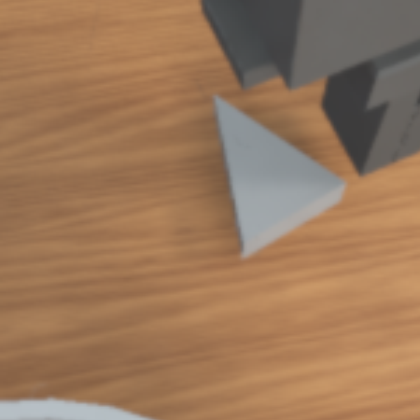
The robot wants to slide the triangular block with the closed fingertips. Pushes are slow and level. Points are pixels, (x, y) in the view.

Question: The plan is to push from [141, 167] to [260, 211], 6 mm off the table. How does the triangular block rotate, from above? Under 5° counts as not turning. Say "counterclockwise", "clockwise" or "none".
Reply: counterclockwise

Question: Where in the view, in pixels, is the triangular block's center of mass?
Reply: [266, 181]
